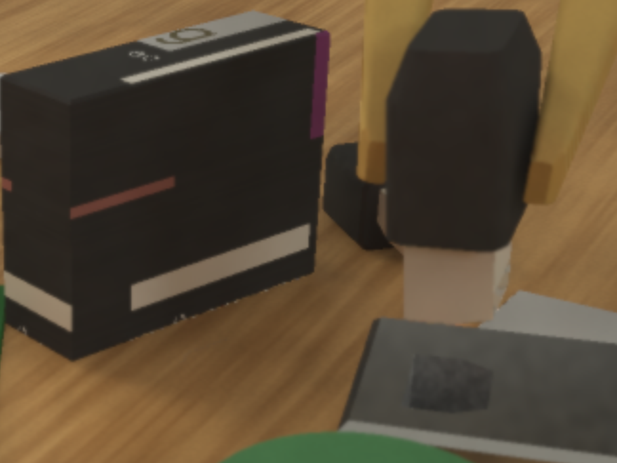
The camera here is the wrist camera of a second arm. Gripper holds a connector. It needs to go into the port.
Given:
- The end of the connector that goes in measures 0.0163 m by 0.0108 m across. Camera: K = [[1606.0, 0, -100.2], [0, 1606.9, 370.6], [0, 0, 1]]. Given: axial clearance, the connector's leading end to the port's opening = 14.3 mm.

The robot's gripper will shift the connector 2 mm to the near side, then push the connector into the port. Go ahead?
Not yet. That move goes the wrong way. Tilt the connector's top 4.2° right and 2.1° to the far side, pivoting on its bottom. Twist it 6.7° counterclockwise, as seen from its top. Move the connector 2 mm to the far side. Then push it straight in.
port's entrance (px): (449, 384)
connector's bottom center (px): (459, 298)
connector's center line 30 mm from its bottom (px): (465, 84)
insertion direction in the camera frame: [0.06, 0.89, 0.46]
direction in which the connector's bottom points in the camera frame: [0.14, 0.87, 0.47]
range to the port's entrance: 23.7 cm
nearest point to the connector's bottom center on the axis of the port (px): (459, 291)
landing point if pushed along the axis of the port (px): (448, 391)
